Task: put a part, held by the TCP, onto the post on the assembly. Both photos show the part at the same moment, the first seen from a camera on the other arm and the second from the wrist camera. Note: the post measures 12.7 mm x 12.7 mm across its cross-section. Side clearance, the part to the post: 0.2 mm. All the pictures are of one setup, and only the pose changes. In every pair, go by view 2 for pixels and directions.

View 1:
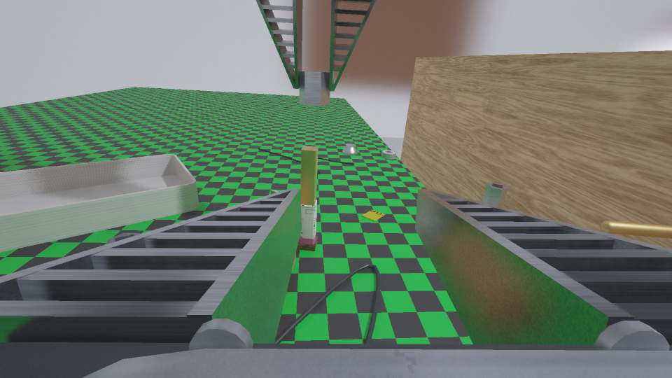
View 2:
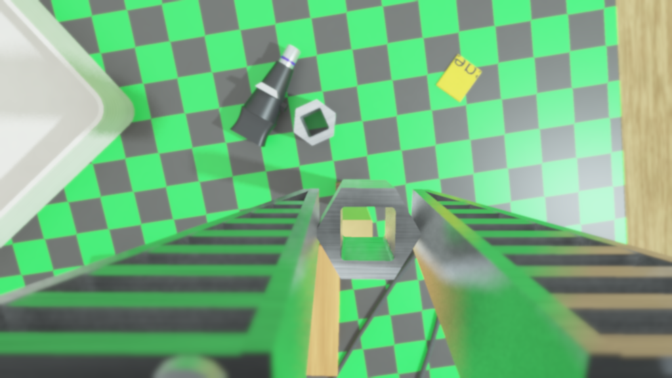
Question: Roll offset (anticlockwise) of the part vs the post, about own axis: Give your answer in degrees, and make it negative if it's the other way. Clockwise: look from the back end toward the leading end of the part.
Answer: 0
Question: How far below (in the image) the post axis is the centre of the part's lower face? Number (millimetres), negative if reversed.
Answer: -15.6
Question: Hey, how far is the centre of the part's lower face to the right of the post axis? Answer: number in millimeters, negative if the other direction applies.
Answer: 0.6
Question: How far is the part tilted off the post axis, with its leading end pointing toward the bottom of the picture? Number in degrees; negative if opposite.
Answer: 3
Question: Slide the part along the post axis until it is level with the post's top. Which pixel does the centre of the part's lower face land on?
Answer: (358, 197)
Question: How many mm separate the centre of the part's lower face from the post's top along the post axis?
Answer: 33.8 mm

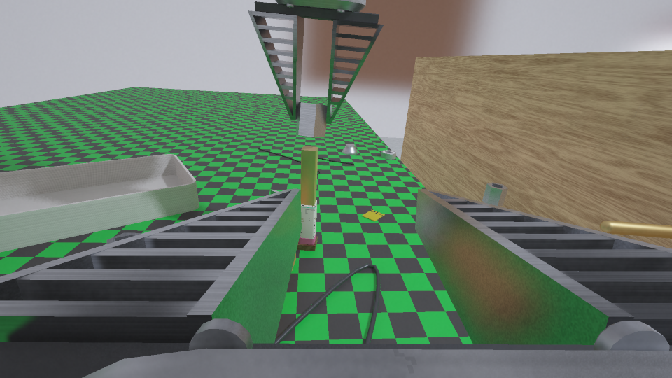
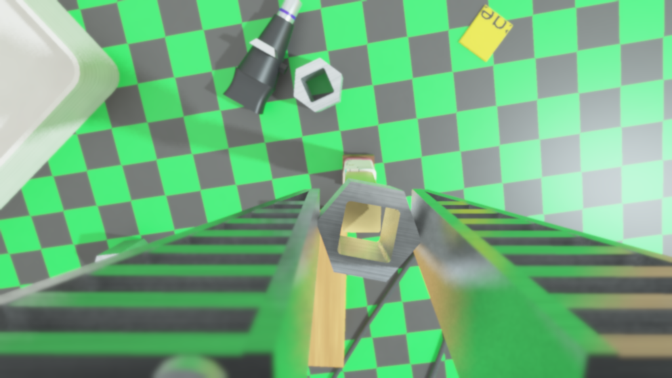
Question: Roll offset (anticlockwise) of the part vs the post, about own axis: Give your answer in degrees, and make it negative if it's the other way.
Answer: -10
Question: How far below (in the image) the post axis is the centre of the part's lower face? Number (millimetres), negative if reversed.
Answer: -1.7
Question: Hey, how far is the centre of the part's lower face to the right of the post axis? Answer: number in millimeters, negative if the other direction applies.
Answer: -0.1
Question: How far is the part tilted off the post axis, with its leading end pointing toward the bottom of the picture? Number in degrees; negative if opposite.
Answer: 8
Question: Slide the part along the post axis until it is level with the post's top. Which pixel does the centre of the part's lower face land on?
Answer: (361, 209)
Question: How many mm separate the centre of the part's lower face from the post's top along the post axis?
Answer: 10.3 mm

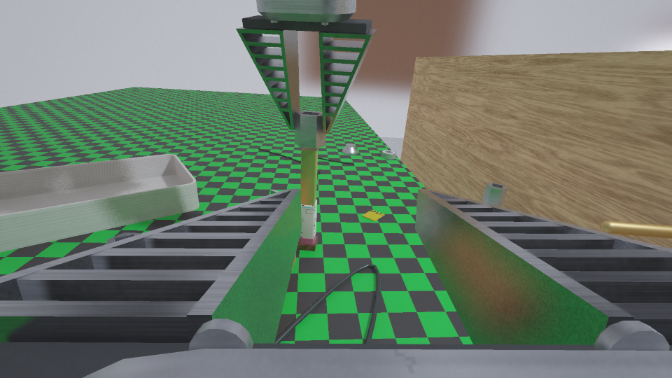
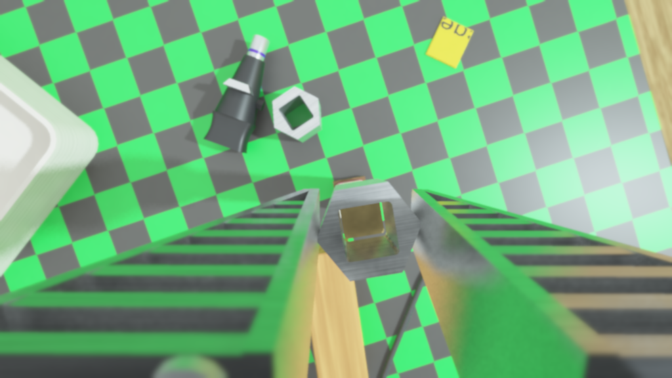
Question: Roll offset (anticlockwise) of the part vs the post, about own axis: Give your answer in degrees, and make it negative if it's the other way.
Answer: 0
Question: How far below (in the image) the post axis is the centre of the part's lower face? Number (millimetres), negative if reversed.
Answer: 0.0
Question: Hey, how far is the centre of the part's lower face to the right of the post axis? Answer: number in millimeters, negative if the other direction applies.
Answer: 0.0
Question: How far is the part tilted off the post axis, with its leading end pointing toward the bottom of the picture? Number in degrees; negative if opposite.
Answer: 0
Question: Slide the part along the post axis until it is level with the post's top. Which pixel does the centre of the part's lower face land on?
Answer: (361, 216)
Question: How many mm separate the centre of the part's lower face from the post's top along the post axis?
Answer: 3.2 mm

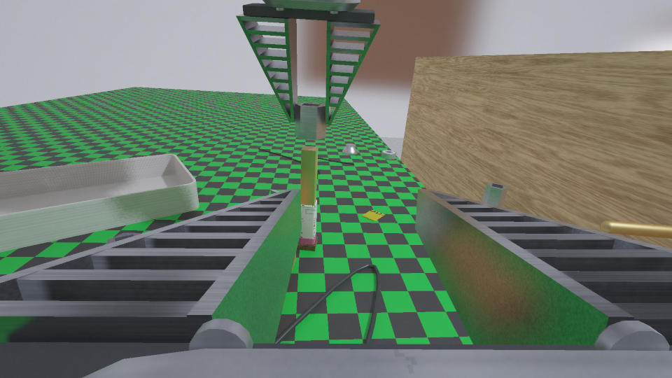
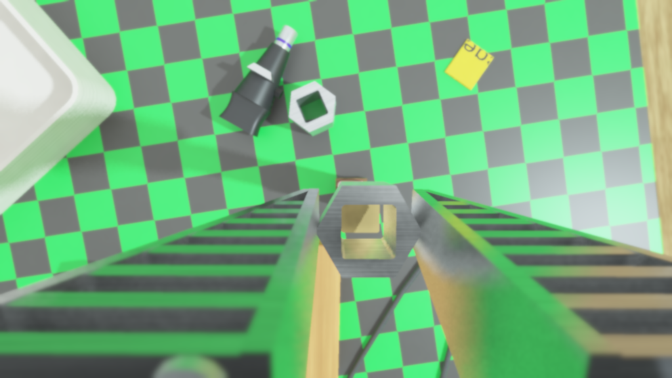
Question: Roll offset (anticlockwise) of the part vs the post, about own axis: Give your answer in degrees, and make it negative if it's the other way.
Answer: 0
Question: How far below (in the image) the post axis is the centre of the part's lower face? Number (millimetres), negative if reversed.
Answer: 0.0
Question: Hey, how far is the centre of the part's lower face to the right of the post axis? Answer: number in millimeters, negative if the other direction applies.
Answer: 0.0
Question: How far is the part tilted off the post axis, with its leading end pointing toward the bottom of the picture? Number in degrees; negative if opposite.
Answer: 0
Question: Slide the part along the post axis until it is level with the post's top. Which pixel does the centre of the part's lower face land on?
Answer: (360, 213)
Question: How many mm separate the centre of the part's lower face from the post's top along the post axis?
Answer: 9.9 mm
